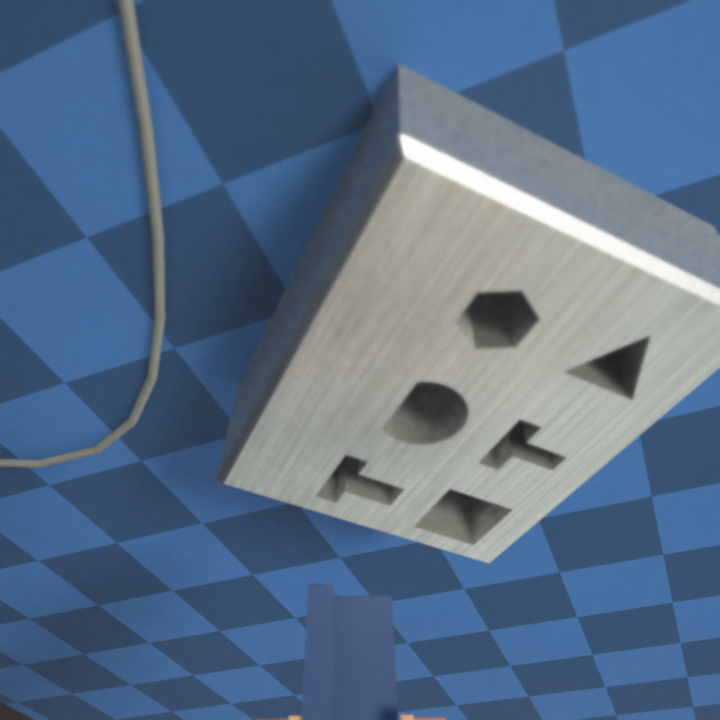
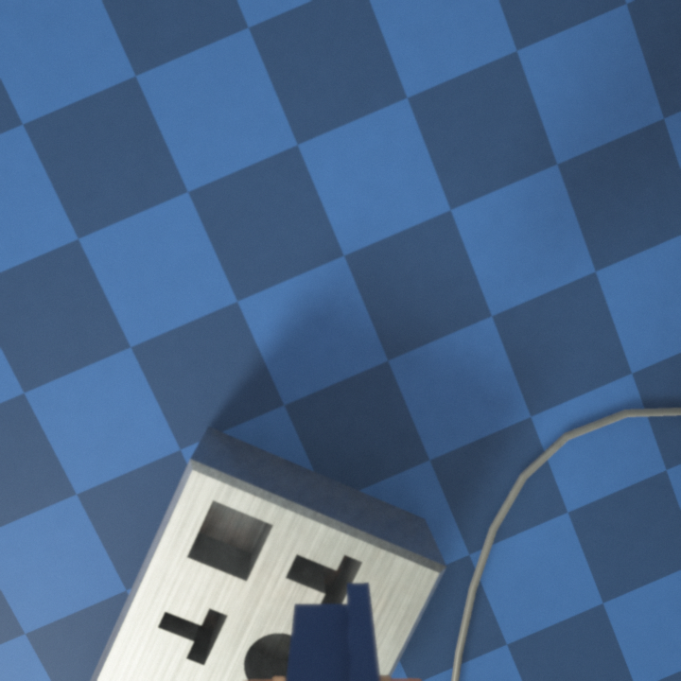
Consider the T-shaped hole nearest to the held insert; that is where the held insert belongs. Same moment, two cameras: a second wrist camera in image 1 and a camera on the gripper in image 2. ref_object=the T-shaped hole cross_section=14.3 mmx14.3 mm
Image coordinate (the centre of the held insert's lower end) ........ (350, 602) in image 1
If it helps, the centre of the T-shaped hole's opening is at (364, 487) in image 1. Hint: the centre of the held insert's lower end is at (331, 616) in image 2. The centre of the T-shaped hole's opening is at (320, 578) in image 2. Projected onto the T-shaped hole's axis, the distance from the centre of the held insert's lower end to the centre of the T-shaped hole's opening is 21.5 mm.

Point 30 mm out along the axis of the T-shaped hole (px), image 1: (358, 642)
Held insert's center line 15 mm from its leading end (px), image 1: (350, 695)
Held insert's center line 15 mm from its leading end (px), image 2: (331, 667)
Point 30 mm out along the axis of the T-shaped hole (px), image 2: (324, 665)
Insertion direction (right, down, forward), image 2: [-0.06, -0.13, 0.99]
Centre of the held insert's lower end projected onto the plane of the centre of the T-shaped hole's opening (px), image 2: (327, 561)
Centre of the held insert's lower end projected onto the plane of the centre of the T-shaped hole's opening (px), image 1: (355, 498)

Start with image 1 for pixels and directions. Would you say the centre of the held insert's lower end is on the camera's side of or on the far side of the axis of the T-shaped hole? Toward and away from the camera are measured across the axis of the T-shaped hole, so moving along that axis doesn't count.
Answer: Far side

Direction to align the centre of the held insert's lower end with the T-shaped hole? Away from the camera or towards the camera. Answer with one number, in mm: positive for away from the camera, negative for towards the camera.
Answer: -4

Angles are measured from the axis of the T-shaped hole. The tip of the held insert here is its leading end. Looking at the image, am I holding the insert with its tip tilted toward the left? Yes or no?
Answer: Yes

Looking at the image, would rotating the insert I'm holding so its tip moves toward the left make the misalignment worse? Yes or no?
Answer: Yes

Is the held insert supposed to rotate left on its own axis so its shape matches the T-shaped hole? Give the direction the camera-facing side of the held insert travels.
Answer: No

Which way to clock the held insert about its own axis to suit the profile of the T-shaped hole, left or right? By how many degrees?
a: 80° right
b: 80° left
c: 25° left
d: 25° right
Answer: d

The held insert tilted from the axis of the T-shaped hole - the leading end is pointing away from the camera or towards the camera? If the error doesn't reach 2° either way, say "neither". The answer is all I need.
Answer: neither
